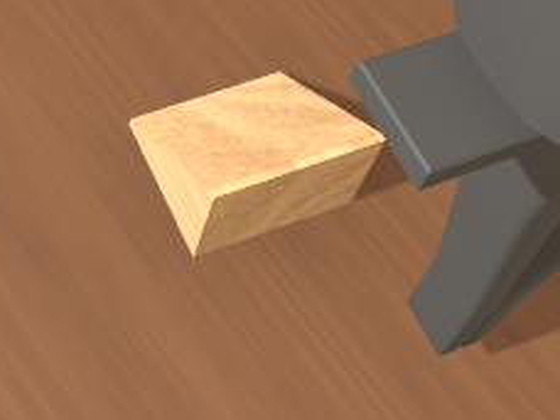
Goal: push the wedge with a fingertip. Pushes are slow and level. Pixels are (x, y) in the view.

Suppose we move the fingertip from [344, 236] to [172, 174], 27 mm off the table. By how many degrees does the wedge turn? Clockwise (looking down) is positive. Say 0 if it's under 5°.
30
